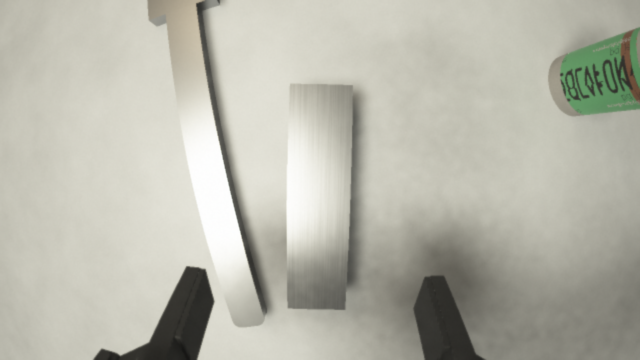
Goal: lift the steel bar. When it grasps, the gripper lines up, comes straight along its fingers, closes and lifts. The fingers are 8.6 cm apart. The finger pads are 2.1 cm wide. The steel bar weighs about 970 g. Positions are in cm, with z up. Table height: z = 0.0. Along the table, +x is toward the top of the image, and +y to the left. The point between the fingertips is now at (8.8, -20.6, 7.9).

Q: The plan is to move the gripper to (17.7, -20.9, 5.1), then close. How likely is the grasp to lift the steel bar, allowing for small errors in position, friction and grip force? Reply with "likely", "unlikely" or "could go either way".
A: unlikely

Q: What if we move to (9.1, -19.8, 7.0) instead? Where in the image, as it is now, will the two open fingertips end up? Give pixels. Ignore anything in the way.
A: (201, 270) and (397, 279)

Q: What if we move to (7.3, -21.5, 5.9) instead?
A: (245, 298) and (422, 302)
